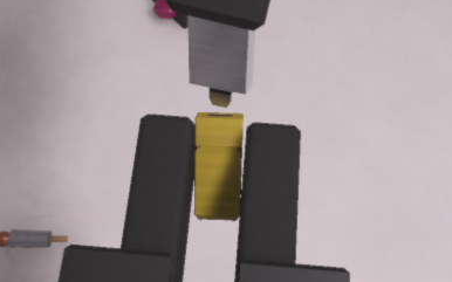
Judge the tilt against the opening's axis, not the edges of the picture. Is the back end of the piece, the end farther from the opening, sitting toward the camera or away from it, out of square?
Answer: Toward the camera

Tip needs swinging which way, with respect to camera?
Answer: Toward the camera.

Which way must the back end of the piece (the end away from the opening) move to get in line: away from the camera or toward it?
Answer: Away from the camera

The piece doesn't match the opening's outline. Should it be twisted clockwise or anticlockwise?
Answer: anticlockwise

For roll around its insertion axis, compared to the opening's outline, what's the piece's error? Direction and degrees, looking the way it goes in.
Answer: Clockwise 18°
